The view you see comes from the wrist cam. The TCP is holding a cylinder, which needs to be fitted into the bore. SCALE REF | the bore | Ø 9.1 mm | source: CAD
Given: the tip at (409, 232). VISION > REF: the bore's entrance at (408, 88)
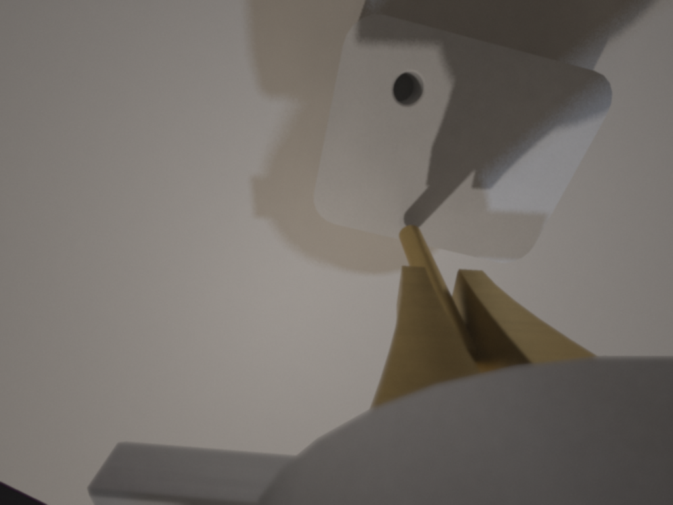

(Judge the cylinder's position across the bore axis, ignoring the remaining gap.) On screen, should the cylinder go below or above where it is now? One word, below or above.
above

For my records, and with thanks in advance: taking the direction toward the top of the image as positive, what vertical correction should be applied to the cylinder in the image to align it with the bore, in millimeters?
+45 mm

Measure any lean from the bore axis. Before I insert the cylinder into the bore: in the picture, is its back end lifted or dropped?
Dropped

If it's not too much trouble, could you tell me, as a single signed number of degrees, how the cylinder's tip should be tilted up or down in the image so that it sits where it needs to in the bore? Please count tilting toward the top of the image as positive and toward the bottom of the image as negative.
-9°

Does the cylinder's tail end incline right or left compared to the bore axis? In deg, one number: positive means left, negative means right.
-7

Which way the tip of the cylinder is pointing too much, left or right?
It points too much to the left.

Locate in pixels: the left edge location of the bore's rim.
(393, 88)

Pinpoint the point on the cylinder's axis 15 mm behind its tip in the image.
(420, 259)

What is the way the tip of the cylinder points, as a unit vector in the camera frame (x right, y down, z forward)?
[-0.06, -0.58, 0.82]

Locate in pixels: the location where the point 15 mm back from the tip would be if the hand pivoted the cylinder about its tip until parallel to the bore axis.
(415, 252)

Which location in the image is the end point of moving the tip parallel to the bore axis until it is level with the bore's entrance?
(407, 227)
